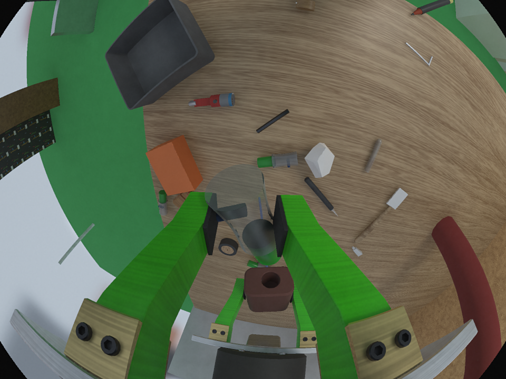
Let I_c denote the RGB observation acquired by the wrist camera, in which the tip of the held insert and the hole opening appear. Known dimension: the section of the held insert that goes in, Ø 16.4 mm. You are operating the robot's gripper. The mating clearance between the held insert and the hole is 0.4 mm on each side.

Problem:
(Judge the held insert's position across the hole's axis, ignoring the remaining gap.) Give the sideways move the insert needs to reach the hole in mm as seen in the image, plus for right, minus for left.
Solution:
+1.7 mm

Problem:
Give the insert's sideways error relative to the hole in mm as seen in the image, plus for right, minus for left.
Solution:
-1.7 mm

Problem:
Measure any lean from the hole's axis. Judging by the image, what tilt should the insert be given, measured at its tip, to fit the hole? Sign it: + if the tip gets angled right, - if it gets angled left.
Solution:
-12°

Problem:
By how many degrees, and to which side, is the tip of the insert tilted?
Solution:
12° to the right

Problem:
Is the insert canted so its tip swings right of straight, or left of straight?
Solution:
Right

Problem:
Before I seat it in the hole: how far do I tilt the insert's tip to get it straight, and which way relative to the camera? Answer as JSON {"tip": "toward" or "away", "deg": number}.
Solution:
{"tip": "toward", "deg": 11}

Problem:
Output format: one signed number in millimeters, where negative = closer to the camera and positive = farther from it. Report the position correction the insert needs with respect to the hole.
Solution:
12.0

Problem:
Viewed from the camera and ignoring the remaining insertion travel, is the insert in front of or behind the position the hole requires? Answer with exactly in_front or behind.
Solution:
in_front
